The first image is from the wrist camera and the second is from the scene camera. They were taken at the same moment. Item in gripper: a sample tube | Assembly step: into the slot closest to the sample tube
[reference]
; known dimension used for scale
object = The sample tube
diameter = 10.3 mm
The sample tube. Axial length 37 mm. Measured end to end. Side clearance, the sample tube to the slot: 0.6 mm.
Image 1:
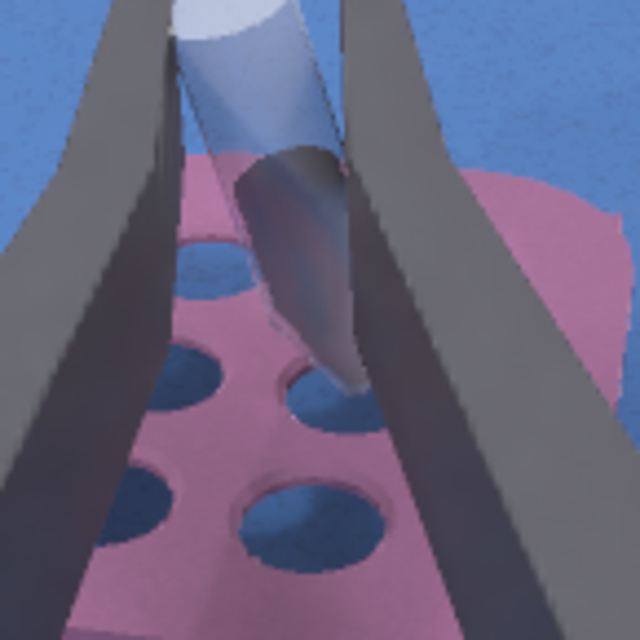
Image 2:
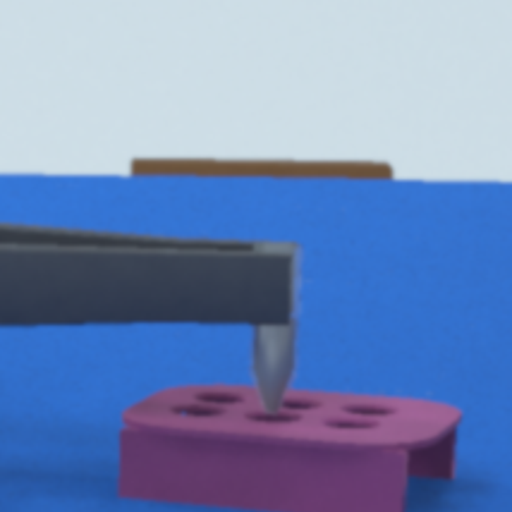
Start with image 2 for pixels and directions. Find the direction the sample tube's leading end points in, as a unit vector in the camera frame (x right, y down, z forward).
[-0.05, 1.00, -0.02]
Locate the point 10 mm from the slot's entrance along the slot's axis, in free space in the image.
(275, 371)
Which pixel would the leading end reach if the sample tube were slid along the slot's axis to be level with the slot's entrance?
(271, 416)
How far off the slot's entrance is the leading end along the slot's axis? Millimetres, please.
0 mm
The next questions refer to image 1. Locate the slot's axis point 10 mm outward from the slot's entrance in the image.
(348, 286)
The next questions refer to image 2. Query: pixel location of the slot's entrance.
(273, 416)
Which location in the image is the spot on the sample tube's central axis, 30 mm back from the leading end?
(277, 277)
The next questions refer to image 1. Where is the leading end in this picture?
(357, 386)
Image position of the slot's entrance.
(352, 386)
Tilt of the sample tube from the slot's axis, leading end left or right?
right
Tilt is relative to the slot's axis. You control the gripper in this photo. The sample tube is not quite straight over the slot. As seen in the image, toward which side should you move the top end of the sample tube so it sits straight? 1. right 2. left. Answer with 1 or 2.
1
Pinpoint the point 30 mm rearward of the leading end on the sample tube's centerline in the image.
(253, 82)
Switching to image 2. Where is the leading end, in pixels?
(271, 414)
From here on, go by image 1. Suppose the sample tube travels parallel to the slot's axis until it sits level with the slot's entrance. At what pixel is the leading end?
(358, 390)
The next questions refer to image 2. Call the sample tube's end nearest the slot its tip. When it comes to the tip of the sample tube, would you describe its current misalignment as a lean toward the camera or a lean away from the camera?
Toward
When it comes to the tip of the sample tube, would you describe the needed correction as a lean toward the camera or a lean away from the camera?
Away
